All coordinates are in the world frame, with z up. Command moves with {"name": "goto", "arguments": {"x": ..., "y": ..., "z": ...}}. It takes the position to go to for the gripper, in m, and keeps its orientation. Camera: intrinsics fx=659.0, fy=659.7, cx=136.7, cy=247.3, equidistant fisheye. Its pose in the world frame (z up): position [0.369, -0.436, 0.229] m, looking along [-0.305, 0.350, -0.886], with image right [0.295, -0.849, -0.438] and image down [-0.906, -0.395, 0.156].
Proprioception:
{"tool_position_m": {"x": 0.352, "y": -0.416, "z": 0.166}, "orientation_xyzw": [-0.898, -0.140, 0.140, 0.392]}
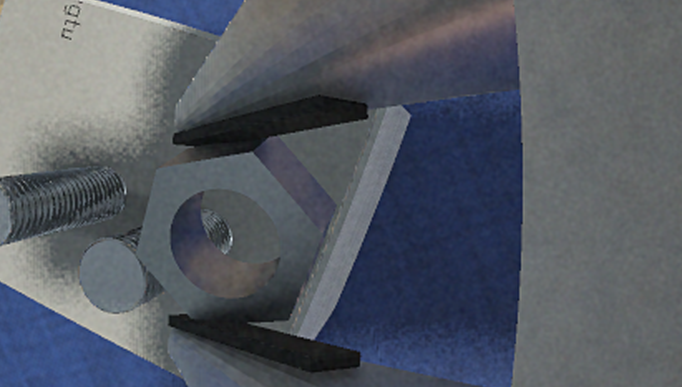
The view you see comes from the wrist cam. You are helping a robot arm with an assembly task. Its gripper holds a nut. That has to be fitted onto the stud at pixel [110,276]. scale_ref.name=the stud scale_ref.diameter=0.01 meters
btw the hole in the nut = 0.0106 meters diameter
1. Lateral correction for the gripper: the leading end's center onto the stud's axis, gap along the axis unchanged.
{"name": "goto", "arguments": {"x": 0.337, "y": -0.401, "z": 0.166}}

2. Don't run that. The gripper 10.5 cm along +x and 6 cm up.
{"name": "goto", "arguments": {"x": 0.457, "y": -0.416, "z": 0.226}}
